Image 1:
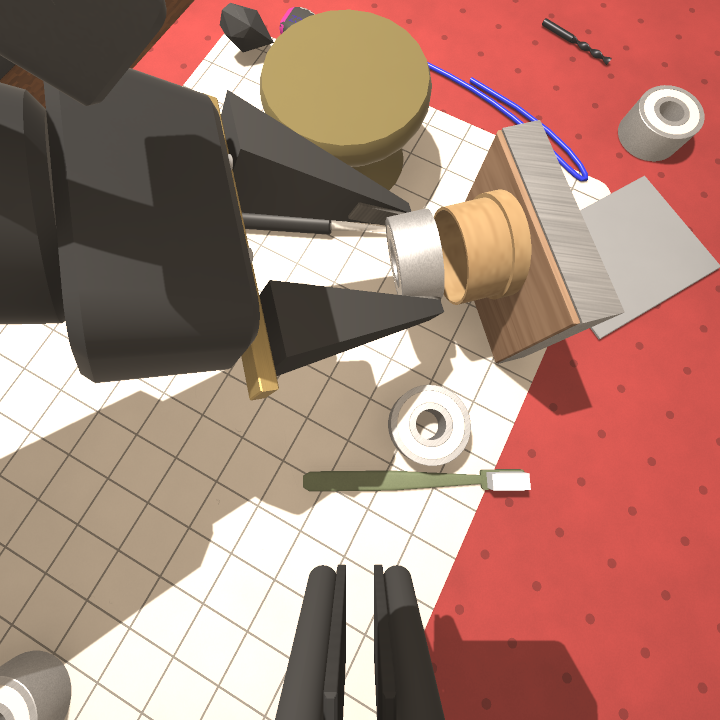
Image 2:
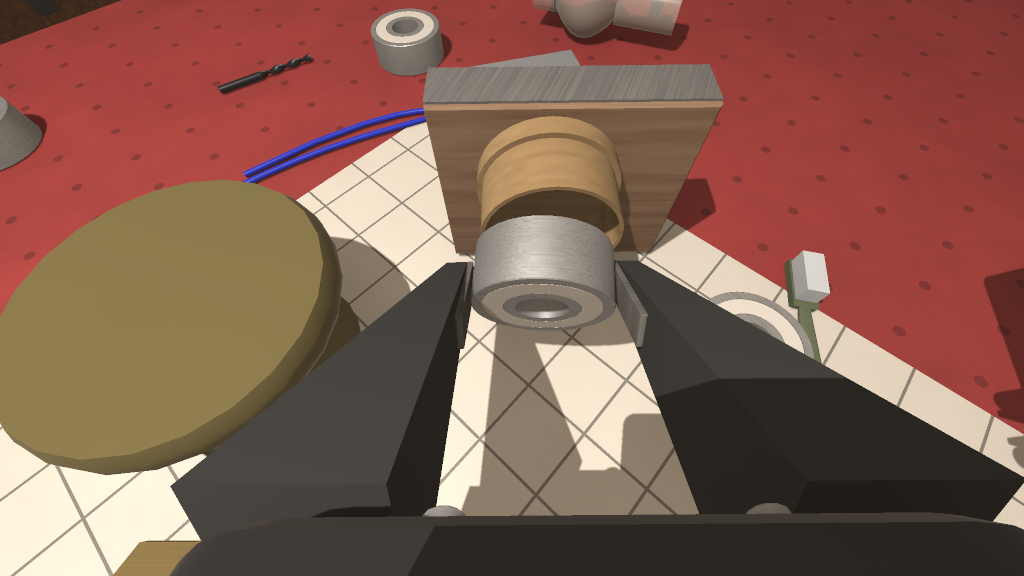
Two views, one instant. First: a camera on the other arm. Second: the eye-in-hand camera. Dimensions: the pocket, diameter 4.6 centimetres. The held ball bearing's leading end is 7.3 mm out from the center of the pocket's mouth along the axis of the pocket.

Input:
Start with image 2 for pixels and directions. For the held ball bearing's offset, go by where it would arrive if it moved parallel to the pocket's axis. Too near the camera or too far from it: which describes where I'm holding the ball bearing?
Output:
Too near the camera.
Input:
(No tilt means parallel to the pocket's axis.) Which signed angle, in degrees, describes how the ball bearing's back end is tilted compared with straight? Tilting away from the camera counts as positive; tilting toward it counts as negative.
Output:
+6°
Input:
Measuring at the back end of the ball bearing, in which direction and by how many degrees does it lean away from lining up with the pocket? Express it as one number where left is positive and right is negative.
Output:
+5°
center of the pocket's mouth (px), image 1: (447, 258)
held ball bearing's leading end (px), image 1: (432, 255)
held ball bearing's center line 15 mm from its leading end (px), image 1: (403, 261)
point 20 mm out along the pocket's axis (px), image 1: (410, 267)
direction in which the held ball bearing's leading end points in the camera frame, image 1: [0.98, -0.20, -0.06]
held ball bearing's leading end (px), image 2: (543, 253)
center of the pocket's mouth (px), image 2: (551, 236)
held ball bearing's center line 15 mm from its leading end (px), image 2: (542, 294)
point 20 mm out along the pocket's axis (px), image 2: (554, 287)
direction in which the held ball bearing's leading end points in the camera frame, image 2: [0.06, -0.92, 0.40]
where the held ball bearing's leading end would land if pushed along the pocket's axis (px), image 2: (542, 235)
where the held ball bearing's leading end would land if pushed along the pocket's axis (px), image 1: (446, 252)
